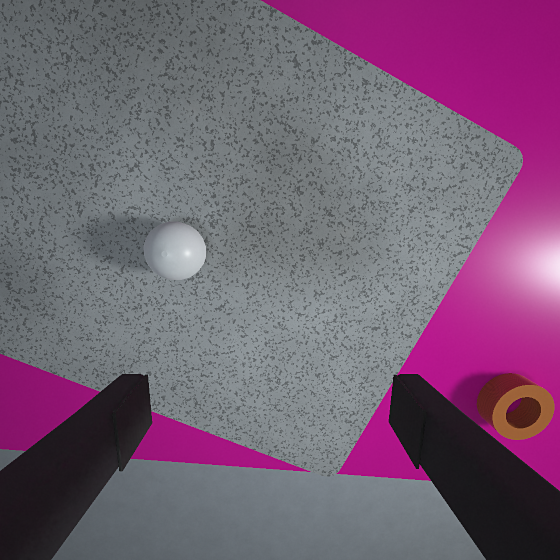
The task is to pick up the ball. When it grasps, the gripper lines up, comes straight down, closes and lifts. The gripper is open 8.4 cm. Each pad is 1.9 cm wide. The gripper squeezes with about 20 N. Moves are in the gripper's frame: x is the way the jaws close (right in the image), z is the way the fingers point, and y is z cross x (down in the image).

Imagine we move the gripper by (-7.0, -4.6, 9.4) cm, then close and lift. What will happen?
The fingers miss it, and close on air.

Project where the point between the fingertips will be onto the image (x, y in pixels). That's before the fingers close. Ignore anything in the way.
(166, 245)

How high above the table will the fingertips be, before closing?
4.7 cm
